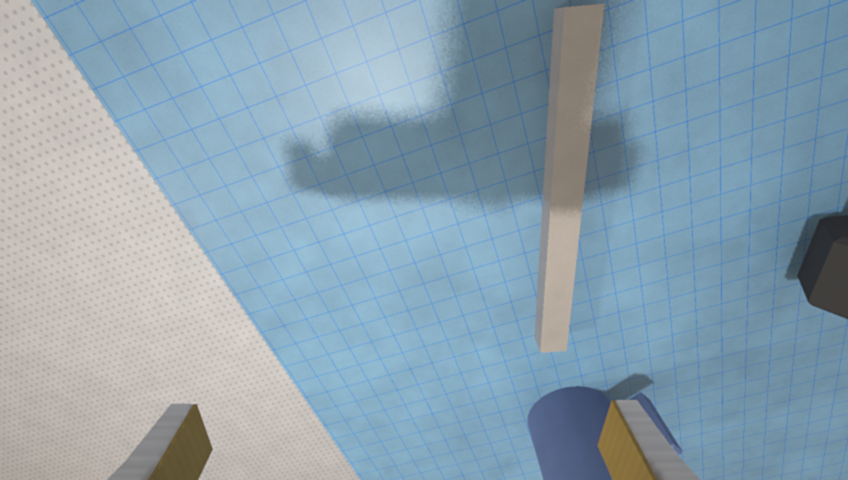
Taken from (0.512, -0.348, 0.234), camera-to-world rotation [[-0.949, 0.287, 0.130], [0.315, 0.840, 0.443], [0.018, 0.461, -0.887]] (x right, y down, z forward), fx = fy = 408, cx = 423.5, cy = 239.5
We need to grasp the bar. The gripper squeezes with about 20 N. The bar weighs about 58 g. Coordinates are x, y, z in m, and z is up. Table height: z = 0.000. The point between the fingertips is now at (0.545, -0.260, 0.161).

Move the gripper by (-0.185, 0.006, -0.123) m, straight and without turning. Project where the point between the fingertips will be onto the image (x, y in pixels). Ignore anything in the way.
(777, 124)

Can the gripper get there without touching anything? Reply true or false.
true

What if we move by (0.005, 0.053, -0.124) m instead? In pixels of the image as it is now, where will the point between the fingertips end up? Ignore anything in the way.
(432, 304)

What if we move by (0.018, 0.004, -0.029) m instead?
(362, 371)

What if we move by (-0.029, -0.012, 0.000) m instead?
(502, 367)
